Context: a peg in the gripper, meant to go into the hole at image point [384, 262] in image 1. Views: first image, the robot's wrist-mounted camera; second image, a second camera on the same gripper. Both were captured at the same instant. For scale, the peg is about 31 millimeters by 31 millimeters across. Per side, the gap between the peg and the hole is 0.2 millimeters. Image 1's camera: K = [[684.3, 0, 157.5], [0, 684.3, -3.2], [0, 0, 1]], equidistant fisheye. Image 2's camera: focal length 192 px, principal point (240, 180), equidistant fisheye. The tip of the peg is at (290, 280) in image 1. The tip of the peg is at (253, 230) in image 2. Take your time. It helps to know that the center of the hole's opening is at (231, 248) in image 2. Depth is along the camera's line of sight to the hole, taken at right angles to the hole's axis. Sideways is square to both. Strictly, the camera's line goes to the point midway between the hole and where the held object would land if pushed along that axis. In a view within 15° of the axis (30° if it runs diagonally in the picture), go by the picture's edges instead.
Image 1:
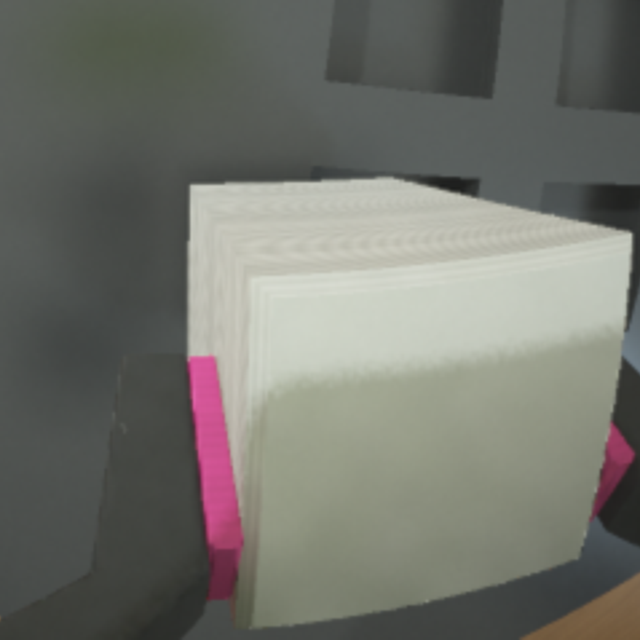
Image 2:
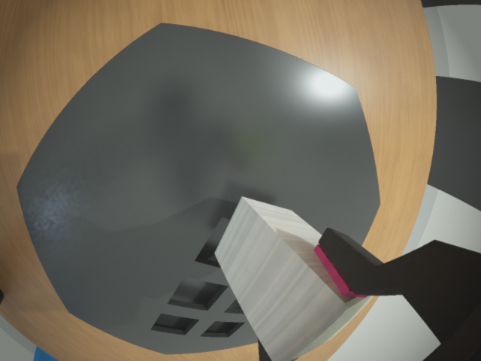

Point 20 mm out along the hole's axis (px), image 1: (431, 303)
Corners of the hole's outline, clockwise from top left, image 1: (312, 165), (480, 178), (445, 345), (280, 343)
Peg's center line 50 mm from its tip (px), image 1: (412, 414)
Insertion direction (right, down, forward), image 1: [-0.03, 0.07, 1.00]
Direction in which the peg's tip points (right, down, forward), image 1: [-0.02, 0.16, 0.99]
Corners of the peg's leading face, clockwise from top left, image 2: (241, 198), (287, 210), (262, 254), (216, 250)
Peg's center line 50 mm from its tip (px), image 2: (320, 309)
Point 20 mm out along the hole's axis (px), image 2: (243, 273)
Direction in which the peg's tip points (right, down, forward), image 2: [-0.39, -0.36, 0.85]
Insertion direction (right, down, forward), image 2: [-0.31, -0.34, 0.89]
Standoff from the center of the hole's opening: 8.2 mm
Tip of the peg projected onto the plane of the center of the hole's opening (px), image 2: (247, 221)
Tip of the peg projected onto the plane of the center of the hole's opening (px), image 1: (279, 264)

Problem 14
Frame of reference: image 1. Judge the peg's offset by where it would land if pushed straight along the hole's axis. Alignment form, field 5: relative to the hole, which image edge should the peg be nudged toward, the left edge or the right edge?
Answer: Right edge

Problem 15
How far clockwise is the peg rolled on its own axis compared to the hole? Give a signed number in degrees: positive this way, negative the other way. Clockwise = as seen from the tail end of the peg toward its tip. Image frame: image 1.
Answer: -7

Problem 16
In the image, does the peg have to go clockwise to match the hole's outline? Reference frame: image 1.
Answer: Yes.

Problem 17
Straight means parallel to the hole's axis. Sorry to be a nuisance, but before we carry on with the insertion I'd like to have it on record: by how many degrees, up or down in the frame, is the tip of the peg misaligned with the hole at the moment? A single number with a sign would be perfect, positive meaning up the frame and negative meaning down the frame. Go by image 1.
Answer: -6°

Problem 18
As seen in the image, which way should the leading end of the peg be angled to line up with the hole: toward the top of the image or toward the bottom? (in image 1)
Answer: top

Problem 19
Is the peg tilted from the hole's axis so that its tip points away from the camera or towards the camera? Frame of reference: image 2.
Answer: Towards

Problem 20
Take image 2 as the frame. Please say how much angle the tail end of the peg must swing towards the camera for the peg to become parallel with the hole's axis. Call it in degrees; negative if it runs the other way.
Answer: 4

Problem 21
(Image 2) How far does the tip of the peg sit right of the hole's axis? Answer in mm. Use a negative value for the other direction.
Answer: 14.4

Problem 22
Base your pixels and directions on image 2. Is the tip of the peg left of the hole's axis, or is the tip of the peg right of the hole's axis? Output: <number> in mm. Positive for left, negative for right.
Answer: -14.4
